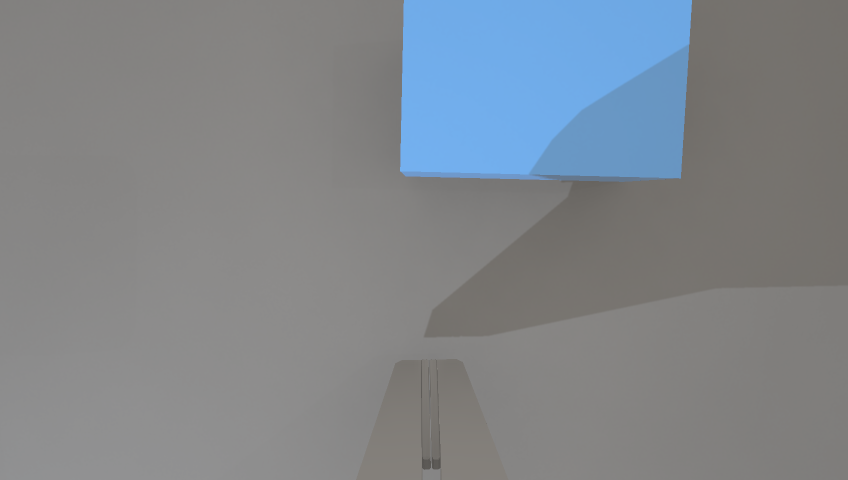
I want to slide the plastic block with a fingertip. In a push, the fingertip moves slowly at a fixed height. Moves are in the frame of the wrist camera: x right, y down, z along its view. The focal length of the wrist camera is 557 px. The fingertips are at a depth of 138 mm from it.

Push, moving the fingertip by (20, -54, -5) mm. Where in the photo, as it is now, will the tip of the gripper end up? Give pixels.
(511, 143)

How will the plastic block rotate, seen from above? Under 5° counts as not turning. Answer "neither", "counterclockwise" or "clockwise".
neither
